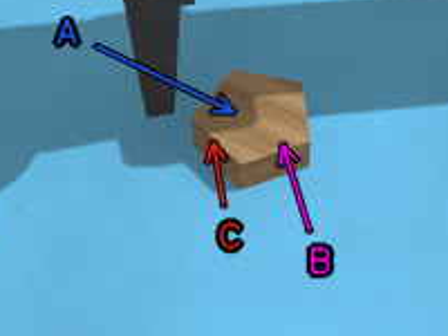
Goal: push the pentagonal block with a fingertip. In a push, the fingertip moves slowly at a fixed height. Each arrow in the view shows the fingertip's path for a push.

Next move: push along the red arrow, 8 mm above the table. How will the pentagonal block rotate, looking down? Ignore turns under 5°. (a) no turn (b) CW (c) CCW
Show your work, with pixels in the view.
The push goes from (223, 205) to (213, 142).
In the view, it goes mostly up.
The center of mass is at (255, 127).
The push's line passes left of the center of mass.
Pushing up, left of the center of mass, turns it clockwise.
Answer: b
